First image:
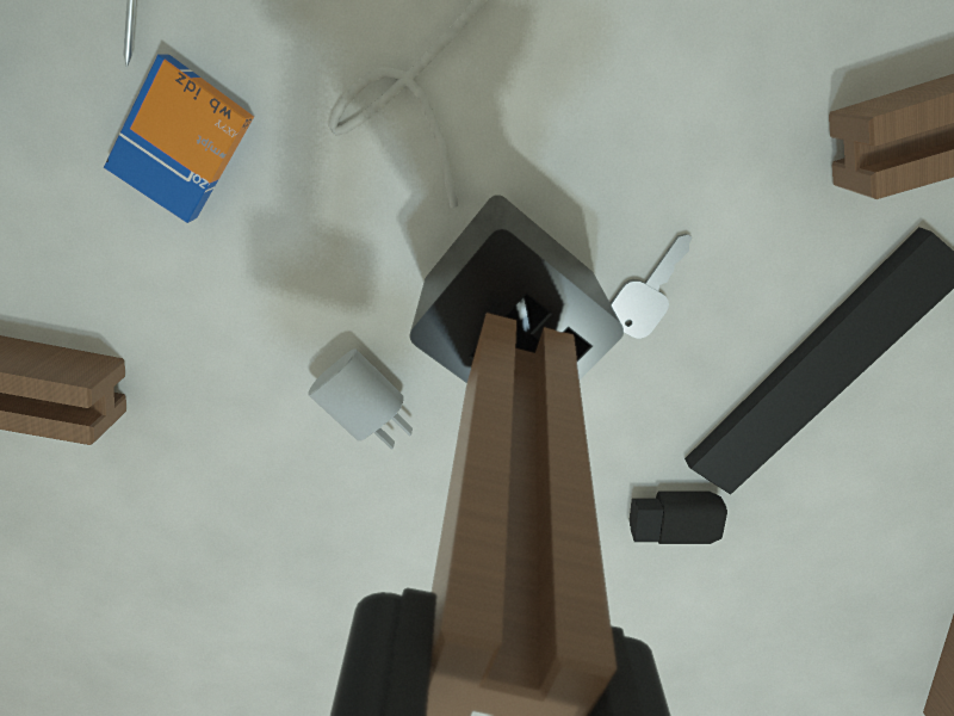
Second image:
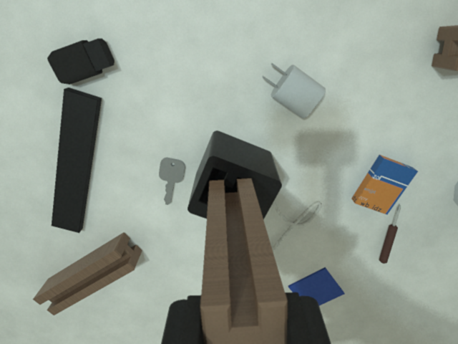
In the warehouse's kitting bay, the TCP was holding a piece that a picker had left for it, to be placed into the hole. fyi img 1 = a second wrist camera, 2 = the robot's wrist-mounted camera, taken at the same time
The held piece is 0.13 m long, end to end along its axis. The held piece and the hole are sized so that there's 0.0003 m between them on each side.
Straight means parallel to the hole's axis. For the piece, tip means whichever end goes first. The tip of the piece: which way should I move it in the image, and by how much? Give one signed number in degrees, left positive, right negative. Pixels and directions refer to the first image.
5°
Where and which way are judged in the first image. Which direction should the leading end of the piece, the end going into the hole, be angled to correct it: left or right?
left
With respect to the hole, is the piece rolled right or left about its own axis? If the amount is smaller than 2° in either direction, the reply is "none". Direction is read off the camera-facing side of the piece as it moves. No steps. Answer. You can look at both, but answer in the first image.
left
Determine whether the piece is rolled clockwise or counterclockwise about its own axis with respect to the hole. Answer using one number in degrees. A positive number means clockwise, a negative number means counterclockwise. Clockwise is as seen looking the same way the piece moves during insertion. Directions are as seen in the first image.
-25
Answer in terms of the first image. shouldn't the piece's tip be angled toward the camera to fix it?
no
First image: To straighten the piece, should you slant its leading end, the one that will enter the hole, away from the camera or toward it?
away
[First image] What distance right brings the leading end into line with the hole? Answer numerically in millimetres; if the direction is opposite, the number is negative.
5.0
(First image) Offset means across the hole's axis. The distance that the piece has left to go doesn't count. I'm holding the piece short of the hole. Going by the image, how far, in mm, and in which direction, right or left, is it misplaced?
5.0 mm, left
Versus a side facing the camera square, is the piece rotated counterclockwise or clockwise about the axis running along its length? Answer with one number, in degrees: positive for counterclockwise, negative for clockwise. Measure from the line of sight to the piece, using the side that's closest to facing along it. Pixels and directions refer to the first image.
-14
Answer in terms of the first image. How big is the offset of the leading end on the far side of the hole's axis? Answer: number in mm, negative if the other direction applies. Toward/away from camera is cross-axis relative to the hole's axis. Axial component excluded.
-2.2
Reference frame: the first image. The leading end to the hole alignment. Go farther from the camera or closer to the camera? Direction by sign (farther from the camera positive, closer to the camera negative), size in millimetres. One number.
2.2
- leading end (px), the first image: (518, 359)
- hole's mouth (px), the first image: (530, 351)
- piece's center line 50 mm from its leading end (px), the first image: (515, 443)
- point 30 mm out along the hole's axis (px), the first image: (536, 388)
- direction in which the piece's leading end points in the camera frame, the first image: [0.08, -0.50, 0.86]
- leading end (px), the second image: (231, 198)
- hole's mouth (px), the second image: (224, 191)
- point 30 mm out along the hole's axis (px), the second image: (223, 211)
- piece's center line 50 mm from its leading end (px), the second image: (234, 231)
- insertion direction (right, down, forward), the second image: [0.01, -0.43, 0.91]
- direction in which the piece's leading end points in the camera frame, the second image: [-0.03, -0.33, 0.94]
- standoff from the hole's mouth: 10.3 mm
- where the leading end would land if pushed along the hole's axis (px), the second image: (231, 191)
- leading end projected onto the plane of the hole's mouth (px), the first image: (516, 348)
